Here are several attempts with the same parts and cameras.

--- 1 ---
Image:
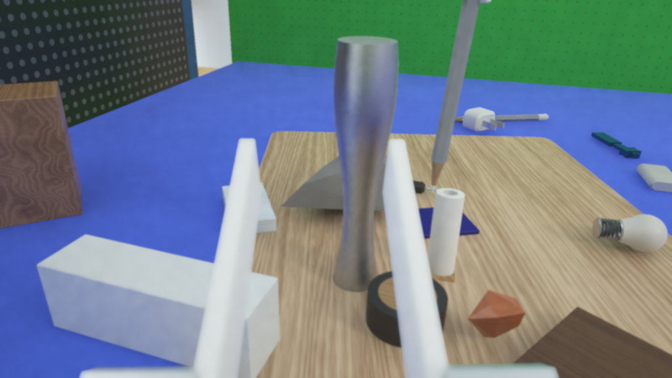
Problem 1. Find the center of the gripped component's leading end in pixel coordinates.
(431, 192)

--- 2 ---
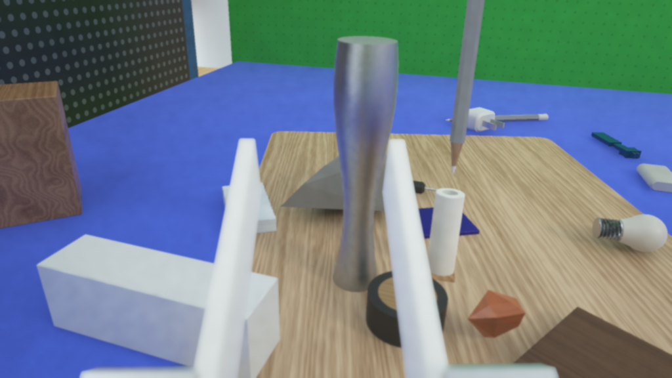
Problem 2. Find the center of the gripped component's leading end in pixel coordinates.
(452, 173)

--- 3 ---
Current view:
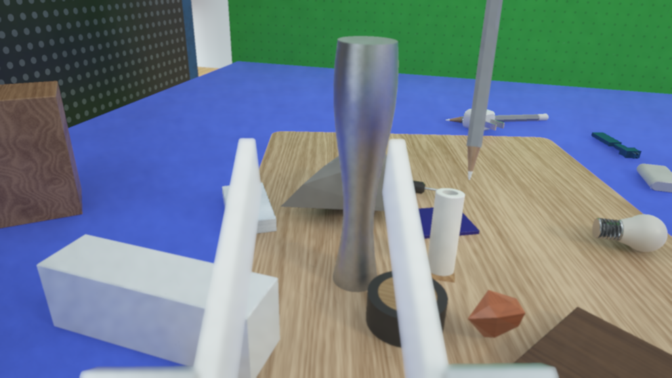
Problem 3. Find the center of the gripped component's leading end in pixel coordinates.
(469, 179)

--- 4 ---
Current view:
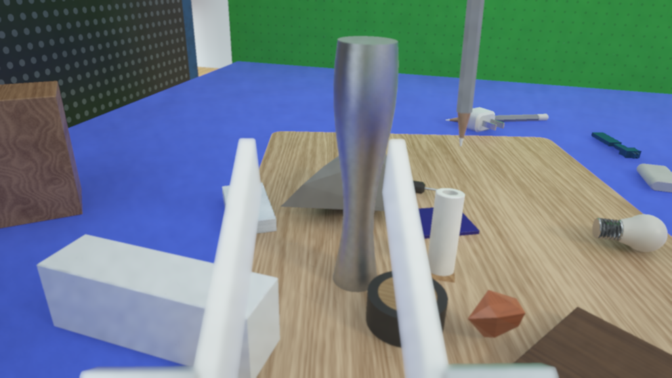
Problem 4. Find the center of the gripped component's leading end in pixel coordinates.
(460, 146)

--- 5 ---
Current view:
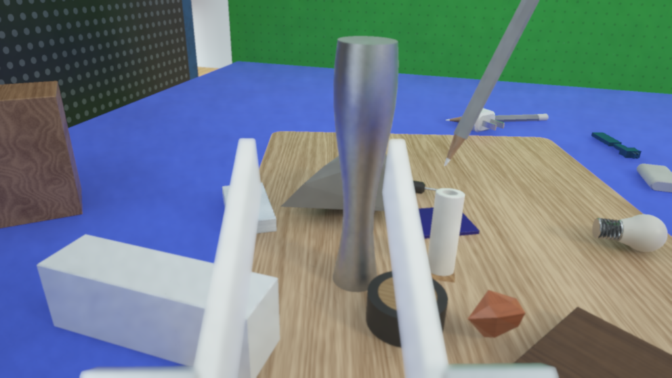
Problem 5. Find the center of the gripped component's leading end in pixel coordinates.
(444, 165)

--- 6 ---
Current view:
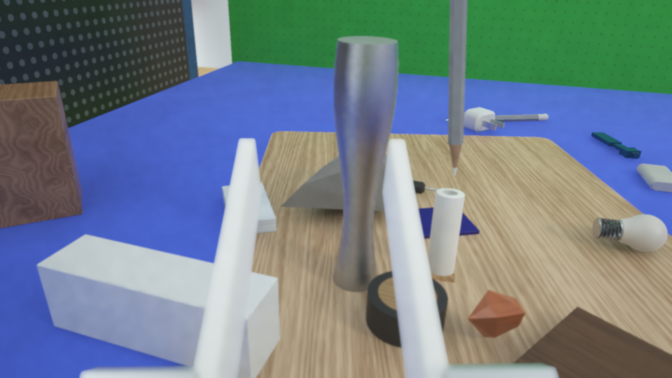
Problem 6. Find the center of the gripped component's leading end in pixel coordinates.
(454, 175)

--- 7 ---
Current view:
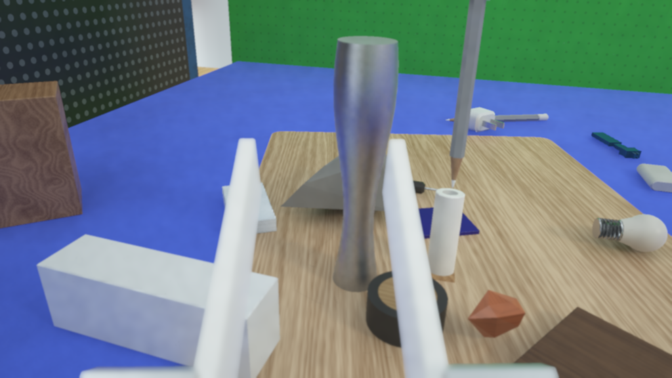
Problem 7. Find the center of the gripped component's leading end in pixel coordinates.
(452, 187)

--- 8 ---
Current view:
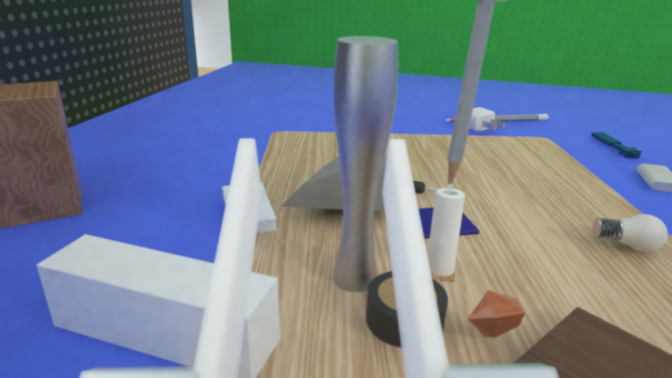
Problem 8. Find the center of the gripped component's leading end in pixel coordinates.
(448, 191)
